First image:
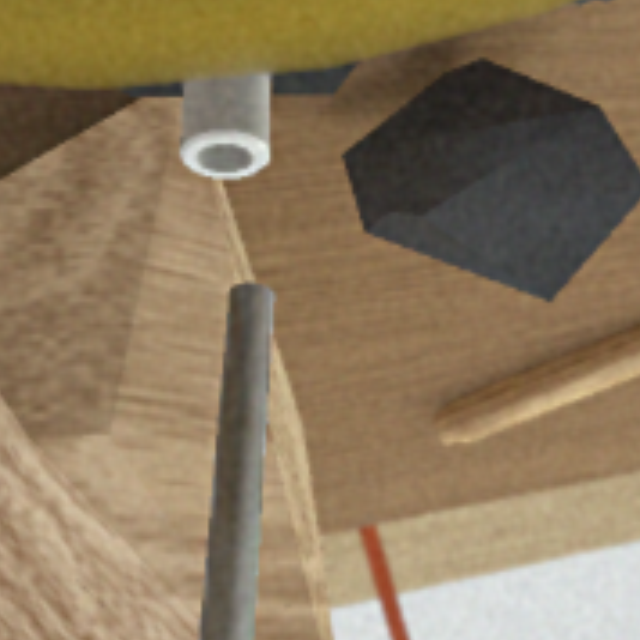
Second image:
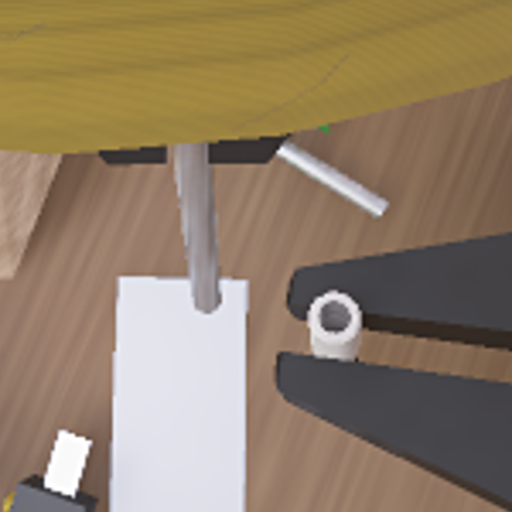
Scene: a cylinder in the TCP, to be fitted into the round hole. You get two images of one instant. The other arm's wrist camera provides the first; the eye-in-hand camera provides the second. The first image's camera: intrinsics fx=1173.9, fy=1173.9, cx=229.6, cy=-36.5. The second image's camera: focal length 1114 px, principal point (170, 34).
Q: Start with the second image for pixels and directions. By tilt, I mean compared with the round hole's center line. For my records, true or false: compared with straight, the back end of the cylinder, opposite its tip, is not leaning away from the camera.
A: False
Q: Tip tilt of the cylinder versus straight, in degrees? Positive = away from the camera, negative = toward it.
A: -2.0°
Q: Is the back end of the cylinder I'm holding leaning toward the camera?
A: No.
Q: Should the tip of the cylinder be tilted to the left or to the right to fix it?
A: The tip should be tilted to the right.
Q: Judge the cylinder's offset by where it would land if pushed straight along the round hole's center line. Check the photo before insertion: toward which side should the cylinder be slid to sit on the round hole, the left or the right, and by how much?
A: The right, 18.0 mm
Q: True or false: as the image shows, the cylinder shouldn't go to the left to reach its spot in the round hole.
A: True
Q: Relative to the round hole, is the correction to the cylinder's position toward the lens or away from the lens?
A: Toward the lens
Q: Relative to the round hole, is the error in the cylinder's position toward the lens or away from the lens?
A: Away from the lens
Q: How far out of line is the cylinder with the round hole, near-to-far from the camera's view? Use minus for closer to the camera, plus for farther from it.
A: +5.2 mm
